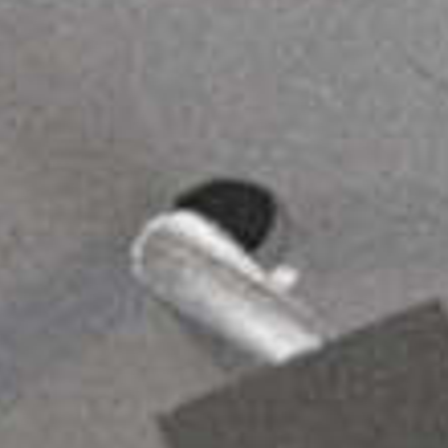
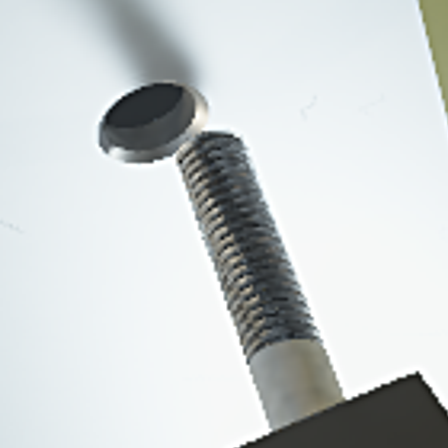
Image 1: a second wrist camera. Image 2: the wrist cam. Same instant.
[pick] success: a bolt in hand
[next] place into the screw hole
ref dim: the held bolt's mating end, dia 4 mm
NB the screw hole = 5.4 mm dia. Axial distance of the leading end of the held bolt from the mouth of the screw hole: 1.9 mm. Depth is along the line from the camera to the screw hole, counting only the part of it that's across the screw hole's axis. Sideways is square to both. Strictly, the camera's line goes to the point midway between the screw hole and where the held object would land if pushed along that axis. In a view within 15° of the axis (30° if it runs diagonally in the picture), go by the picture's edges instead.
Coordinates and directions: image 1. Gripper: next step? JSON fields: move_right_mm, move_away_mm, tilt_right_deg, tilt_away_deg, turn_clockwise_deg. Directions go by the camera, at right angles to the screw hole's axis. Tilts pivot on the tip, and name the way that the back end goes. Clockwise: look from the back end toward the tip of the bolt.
{"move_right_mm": 2.0, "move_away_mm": 1.7, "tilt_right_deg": -7, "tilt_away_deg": 5, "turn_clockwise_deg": 0}
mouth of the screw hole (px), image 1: (230, 242)
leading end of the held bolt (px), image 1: (180, 255)
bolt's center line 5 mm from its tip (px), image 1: (226, 304)
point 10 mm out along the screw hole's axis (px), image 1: (317, 375)
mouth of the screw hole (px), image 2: (153, 123)
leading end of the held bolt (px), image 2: (209, 148)
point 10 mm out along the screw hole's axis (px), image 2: (220, 257)
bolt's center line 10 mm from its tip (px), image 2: (266, 303)
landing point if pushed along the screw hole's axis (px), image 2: (197, 125)
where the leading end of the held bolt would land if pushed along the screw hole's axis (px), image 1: (166, 233)

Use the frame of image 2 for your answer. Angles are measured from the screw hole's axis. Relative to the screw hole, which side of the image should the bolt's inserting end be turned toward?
Left

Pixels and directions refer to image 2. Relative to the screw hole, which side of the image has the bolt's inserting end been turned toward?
Right

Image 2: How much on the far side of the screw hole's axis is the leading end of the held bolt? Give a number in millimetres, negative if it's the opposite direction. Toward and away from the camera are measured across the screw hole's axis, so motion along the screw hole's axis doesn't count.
2
